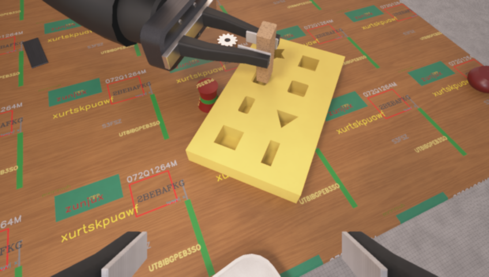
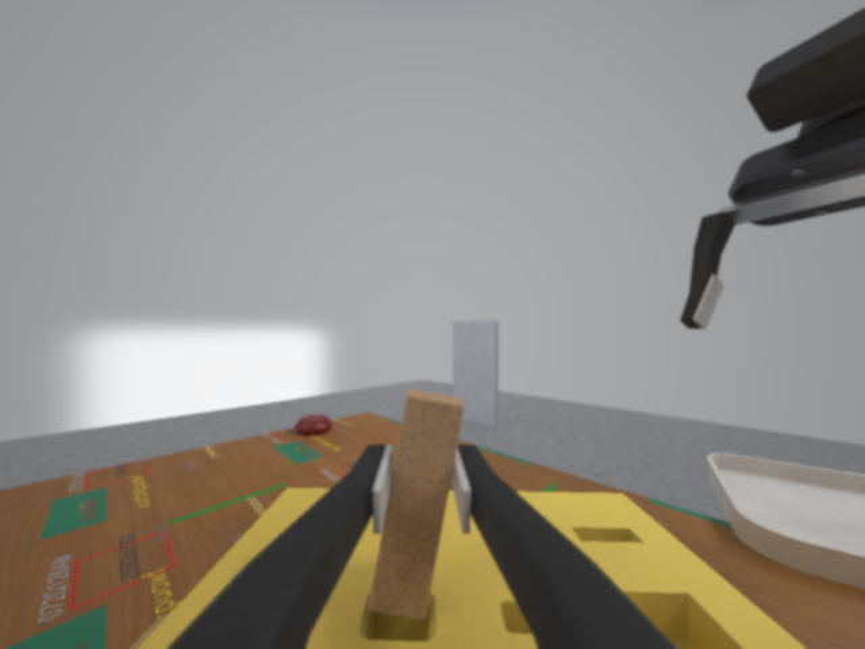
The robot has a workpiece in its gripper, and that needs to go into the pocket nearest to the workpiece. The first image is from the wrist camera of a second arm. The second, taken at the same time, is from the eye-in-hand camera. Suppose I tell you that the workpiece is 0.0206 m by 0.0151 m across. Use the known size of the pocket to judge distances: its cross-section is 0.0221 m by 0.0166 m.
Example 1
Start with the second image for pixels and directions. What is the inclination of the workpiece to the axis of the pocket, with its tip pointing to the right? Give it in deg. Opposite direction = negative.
-11
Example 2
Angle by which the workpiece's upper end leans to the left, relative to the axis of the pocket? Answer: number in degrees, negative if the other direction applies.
-11
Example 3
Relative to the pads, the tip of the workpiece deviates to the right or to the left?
left
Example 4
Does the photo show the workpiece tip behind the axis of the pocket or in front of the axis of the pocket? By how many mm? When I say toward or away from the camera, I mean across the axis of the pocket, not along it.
behind, 3 mm
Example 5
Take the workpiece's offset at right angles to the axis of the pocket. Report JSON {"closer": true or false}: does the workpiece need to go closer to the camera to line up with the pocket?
{"closer": true}
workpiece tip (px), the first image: [264, 75]
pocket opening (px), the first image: [261, 77]
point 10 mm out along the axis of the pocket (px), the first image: [262, 71]
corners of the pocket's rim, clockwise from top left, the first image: [258, 69], [270, 73], [264, 84], [252, 80]
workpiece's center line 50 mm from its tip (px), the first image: [265, 47]
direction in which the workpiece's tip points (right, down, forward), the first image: [0.04, 0.38, 0.92]
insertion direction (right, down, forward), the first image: [-0.02, 0.54, 0.84]
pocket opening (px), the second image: [399, 613]
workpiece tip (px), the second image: [398, 597]
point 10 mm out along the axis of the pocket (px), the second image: [399, 585]
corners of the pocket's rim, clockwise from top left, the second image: [373, 593], [430, 595], [429, 636], [363, 634]
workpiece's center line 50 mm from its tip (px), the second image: [422, 464]
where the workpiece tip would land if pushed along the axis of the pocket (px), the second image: [398, 605]
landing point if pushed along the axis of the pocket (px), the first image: [264, 77]
